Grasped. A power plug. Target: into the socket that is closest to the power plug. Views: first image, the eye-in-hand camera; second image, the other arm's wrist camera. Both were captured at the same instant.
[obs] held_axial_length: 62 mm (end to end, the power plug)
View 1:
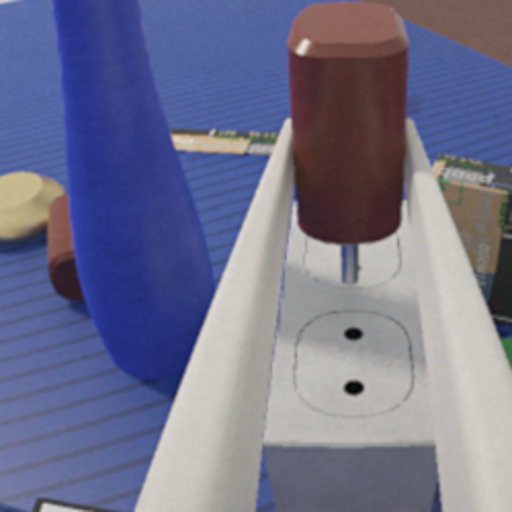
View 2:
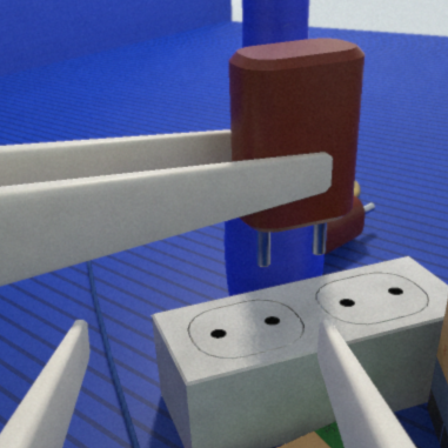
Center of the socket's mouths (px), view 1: [353, 359]
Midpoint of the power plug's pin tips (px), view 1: [349, 256]
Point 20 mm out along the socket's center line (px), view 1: [354, 304]
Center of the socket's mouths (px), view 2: [245, 327]
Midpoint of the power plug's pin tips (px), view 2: [291, 258]
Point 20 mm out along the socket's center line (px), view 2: [244, 274]
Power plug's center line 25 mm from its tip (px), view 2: [293, 183]
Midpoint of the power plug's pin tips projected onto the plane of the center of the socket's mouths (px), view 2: [289, 314]
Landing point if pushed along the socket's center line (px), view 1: [349, 316]

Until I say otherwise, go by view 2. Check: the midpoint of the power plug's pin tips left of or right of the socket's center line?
Right

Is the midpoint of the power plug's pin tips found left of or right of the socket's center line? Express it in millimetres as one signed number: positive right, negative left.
14.7

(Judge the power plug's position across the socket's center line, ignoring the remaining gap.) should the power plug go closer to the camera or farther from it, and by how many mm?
closer to the camera, 7.4 mm

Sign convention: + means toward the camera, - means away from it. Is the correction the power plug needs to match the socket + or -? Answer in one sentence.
The correction is +.

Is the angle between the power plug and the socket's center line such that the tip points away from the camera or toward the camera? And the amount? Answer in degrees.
0°

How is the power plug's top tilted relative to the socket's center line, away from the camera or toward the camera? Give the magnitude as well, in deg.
0°
